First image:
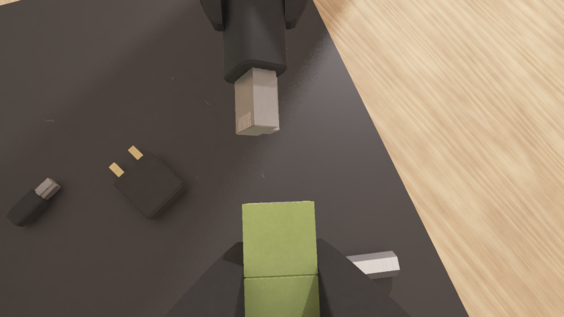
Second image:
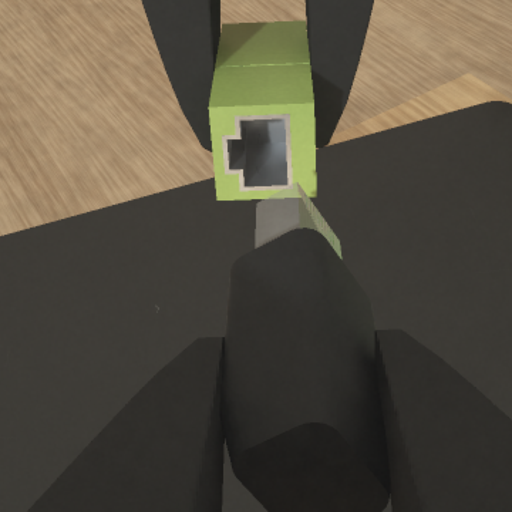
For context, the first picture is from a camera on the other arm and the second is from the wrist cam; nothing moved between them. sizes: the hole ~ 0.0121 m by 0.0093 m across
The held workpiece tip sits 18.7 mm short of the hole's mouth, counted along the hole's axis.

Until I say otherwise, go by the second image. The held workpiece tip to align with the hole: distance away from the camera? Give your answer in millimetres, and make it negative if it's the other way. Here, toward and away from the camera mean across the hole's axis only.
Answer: -1
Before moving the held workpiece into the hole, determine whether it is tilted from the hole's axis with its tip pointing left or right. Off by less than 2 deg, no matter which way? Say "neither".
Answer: neither
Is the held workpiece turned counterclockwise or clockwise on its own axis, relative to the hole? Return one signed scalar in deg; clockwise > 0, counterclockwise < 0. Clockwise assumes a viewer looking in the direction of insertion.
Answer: -29
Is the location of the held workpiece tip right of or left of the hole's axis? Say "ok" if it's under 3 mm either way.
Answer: right
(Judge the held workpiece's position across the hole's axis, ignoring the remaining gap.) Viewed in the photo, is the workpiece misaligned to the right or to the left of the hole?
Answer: Right
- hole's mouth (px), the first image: [278, 202]
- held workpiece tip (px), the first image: [256, 131]
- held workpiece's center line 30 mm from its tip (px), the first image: [252, 23]
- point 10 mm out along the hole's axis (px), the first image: [276, 163]
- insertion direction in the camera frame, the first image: [0.04, 0.99, -0.12]
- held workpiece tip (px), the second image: [298, 221]
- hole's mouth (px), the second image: [264, 153]
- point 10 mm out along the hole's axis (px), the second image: [263, 185]
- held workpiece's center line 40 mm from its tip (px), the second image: [310, 450]
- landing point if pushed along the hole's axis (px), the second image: [295, 157]
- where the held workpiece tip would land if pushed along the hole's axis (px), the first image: [258, 203]
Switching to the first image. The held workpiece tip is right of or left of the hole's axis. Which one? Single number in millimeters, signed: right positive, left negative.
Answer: -5
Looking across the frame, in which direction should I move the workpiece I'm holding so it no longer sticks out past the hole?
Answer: To the right.
